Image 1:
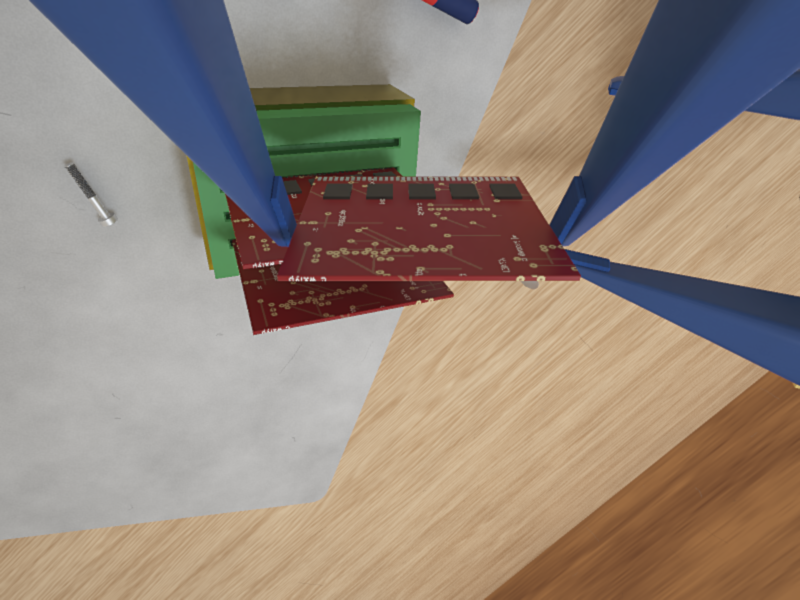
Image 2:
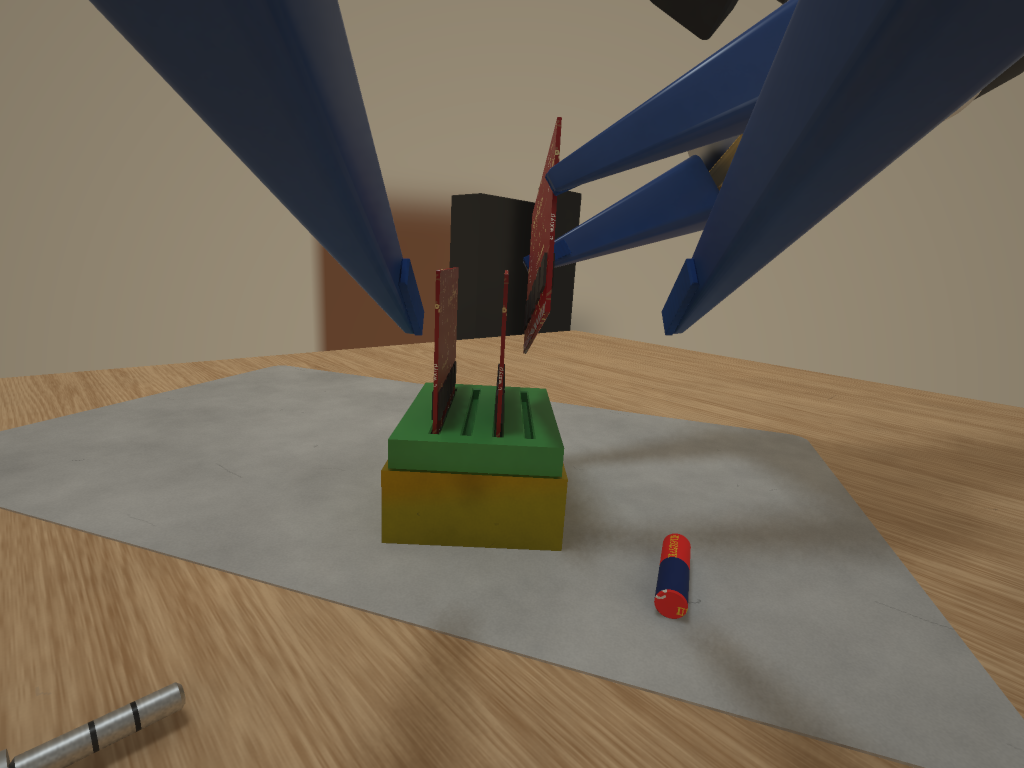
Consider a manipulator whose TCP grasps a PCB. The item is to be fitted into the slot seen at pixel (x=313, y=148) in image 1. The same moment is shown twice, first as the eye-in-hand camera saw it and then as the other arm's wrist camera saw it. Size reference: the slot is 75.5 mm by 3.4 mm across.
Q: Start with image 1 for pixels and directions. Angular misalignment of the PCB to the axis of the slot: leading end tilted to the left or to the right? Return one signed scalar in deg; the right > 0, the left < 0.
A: 21

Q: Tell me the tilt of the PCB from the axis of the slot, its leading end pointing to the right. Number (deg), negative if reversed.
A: 21

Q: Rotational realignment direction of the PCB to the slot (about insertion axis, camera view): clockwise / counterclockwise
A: clockwise

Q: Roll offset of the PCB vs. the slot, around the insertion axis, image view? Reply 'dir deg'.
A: ccw 3
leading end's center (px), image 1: (417, 178)
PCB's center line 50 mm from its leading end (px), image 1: (424, 241)
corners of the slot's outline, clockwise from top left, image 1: (215, 151), (399, 138), (399, 146), (216, 160)
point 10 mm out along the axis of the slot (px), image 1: (319, 156)
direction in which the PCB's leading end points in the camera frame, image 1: [0.00, -0.55, 0.84]
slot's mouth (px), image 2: (526, 411)
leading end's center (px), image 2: (534, 336)
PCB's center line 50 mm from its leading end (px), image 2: (541, 217)
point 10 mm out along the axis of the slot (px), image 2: (527, 390)
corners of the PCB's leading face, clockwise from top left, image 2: (544, 313), (549, 313), (526, 353), (523, 353)
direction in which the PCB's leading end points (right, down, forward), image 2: [-0.07, 0.99, -0.13]
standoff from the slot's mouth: 40 mm
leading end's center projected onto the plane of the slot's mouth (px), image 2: (527, 431)
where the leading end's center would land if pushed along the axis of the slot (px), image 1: (380, 145)
